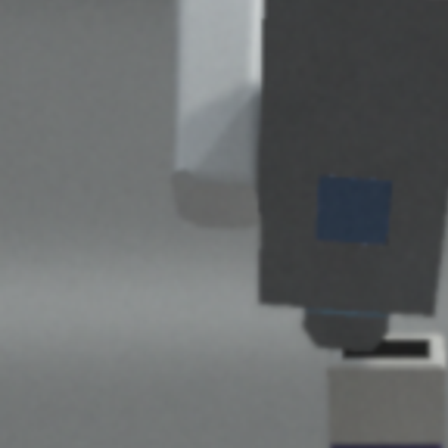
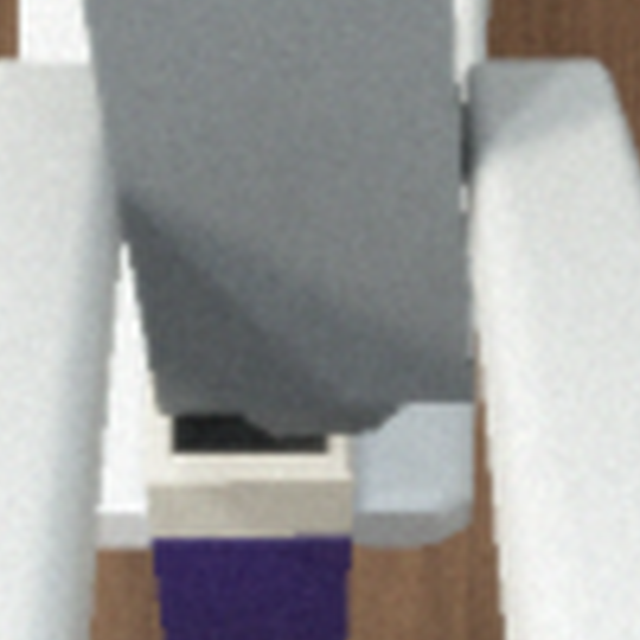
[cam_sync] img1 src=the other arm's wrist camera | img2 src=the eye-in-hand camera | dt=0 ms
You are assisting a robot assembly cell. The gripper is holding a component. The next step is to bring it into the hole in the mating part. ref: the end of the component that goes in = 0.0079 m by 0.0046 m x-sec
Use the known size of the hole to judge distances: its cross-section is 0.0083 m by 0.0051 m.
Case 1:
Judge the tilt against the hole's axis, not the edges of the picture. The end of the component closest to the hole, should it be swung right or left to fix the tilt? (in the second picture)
It should be swung left.

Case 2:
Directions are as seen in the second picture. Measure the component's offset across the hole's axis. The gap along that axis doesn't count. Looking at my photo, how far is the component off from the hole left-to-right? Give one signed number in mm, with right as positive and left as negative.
+4 mm

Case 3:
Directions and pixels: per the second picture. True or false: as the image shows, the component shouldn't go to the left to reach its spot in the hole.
False

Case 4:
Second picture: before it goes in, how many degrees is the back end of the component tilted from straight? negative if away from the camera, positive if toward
-14°

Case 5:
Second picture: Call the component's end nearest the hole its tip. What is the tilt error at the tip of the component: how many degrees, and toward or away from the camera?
14° toward the camera

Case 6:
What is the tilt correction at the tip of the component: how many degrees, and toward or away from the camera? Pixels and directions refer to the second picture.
14° away from the camera
